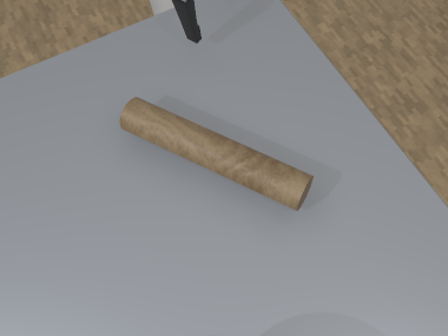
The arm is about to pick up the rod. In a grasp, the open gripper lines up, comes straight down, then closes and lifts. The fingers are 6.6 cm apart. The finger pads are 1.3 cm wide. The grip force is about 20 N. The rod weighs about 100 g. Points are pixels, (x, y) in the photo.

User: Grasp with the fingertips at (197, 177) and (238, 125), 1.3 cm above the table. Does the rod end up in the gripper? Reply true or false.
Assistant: true
